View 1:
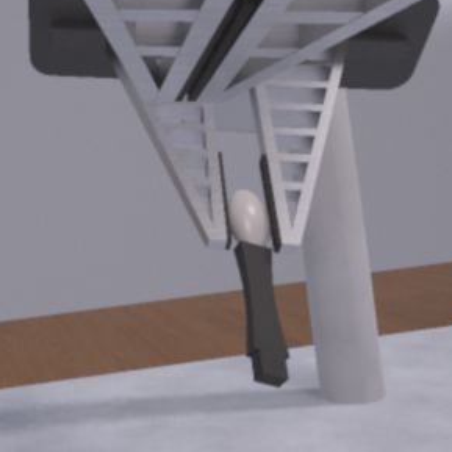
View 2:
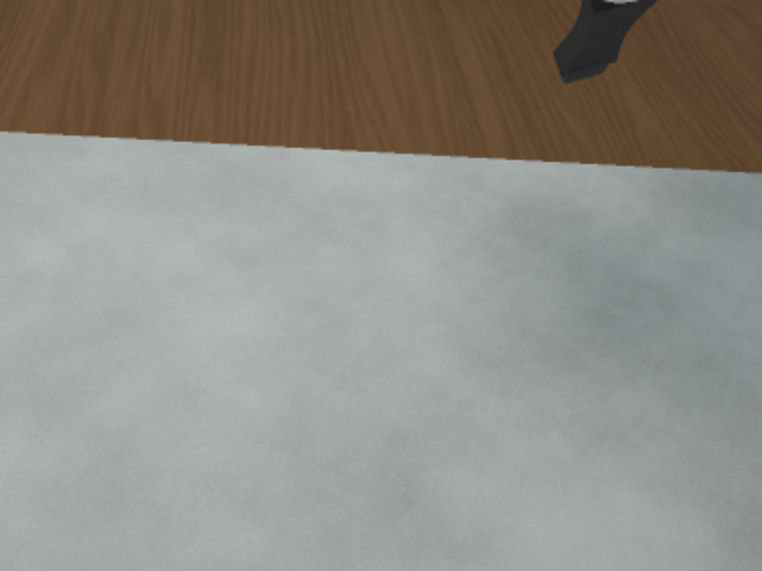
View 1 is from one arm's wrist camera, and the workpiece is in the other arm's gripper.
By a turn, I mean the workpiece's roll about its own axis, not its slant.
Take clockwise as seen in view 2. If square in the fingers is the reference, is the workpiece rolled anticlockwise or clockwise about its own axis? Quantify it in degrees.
17° anticlockwise
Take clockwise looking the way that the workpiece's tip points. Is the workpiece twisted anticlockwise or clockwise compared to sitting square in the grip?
Anticlockwise
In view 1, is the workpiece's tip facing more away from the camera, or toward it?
Toward
